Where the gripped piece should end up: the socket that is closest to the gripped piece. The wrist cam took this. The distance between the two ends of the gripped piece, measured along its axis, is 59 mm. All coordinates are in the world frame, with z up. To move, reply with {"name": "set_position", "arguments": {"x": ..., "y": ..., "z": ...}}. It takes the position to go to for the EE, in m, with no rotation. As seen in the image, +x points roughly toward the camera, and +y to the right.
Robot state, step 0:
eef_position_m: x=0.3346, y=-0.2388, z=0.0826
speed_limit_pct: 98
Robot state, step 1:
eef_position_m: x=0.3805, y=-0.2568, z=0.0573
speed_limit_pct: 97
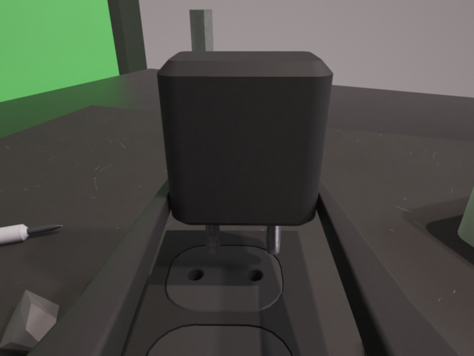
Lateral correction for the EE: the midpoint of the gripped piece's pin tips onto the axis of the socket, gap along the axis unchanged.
{"name": "set_position", "arguments": {"x": 0.3839, "y": -0.2628, "z": 0.0573}}
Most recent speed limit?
97%
